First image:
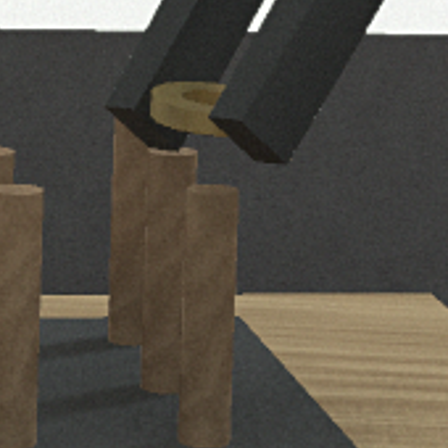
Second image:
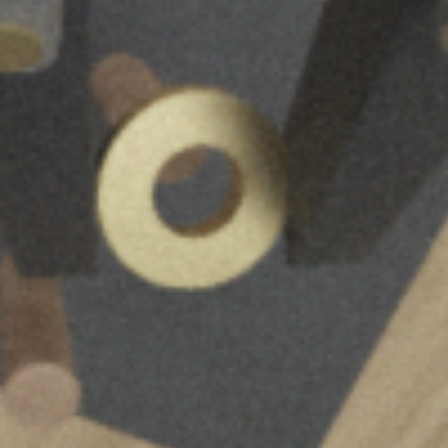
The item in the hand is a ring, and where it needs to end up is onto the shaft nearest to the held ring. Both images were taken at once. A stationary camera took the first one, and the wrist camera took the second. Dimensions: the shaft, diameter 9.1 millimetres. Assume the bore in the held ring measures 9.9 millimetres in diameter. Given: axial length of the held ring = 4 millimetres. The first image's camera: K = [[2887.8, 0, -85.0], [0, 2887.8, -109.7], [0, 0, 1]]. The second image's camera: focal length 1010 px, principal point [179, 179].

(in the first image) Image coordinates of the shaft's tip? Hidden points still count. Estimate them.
[212, 189]
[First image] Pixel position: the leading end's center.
[208, 120]
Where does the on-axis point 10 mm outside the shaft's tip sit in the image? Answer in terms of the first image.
[214, 132]
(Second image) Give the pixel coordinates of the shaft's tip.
[169, 144]
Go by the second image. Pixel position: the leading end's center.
[186, 181]
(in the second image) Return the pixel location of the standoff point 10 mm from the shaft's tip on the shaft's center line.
[185, 164]
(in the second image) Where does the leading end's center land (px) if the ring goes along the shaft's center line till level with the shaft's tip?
[166, 155]
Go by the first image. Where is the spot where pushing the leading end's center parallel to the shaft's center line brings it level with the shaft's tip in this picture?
[205, 189]
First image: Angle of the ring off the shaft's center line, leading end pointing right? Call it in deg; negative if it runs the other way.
-4
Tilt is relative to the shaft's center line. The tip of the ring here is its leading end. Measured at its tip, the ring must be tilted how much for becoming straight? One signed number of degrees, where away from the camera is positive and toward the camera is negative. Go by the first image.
-5°
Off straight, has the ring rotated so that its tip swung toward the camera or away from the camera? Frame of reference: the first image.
Away from the camera
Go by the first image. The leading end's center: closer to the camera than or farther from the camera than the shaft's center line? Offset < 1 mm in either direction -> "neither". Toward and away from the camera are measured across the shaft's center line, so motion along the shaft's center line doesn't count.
neither
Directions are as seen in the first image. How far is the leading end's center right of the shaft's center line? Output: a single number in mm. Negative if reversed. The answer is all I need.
-1.2
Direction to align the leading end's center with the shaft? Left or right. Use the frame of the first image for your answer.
Right
